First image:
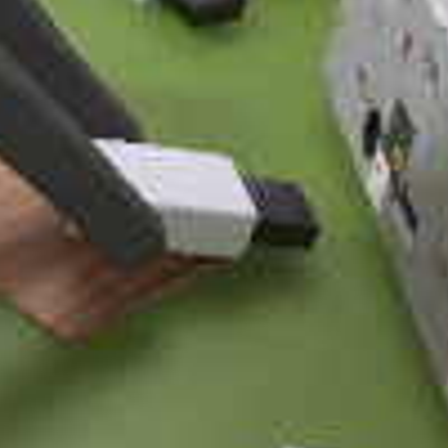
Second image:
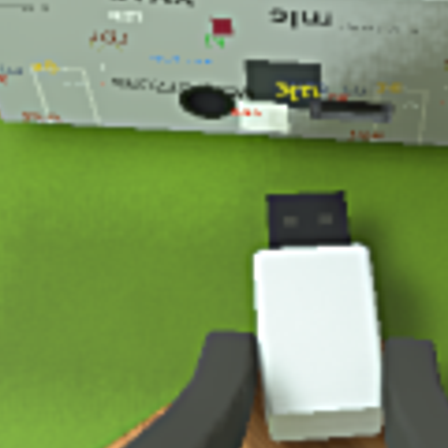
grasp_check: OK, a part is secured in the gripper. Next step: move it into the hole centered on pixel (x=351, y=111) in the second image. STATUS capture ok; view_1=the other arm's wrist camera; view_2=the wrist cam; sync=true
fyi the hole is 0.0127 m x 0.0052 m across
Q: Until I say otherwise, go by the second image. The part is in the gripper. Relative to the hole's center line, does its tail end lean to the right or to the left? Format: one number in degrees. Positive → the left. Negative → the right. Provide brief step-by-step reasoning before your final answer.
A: Tip at (305, 201)
30 mm back along its center line: (321, 366)
If it were straight, that would be at (295, 381)
The difference has a component of 25.6 px to the right
At about 7.15 px/mm, that's 25.6 / 7.15 = 3.6 mm
Its tail end leans asin(3.6 / 30) = 7° that way, so its tip points to the left
=> -7
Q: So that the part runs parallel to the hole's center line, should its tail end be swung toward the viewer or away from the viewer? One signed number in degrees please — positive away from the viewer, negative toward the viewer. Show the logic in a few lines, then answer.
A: If it were straight, the part would be seen about 59° from end-on
It's seen about 50° from end-on
Its tail end leans 59 - 50 = 9° toward the viewer, so its tip points away from the viewer
=> 9
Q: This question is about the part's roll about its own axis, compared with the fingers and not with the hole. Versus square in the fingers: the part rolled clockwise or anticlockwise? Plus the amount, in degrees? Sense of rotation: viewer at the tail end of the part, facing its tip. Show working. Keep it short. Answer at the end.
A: Across its tip, its midline runs from (266, 203) to (344, 199)
Square in the fingers, that would run from (266, 202) to (344, 199)
So it's rolled about 1° anticlockwise
=> Anticlockwise, 1°
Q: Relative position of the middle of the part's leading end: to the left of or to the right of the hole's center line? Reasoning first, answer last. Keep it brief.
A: Tip at (305, 201), hole at (351, 111)
Gap along the axis ≈ 12.6 mm
Pushed straight in, it lands at (309, 132)
Its miss has a component of 40.6 px to the left
Scale that way ≈ 6.48 px/mm
Offset = 40.6 / 6.48 = 6.3 mm
=> Left
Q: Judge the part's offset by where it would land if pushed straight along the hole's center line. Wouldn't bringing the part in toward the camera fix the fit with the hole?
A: Yes
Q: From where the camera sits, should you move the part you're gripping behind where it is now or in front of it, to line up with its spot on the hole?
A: In front
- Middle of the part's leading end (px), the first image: (305, 216)
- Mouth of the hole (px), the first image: (403, 211)
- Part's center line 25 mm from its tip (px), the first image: (157, 197)
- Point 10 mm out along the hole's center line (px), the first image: (339, 207)
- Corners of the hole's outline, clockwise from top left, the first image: (398, 173), (418, 222), (408, 250), (389, 202)
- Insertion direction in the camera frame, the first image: [0.98, 0.04, 0.17]
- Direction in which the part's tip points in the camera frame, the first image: [0.93, 0.06, 0.36]
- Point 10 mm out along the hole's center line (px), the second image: (349, 166)
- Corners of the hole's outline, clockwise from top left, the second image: (309, 98), (393, 103), (392, 123), (309, 118)
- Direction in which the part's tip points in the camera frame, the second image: [-0.14, -0.83, 0.54]
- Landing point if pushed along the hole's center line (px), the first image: (382, 221)
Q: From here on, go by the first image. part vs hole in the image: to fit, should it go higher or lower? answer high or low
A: high
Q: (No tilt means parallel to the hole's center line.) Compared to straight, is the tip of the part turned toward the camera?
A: No
